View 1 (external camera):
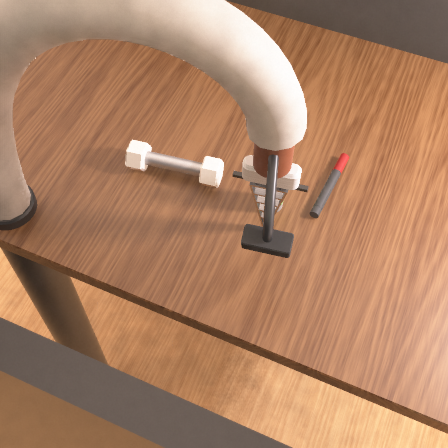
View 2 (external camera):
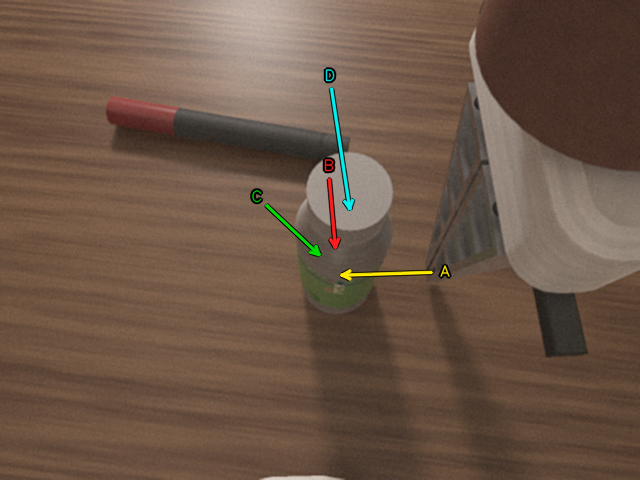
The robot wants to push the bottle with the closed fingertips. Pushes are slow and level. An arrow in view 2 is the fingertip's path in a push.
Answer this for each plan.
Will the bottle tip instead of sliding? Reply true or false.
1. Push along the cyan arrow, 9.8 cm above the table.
true
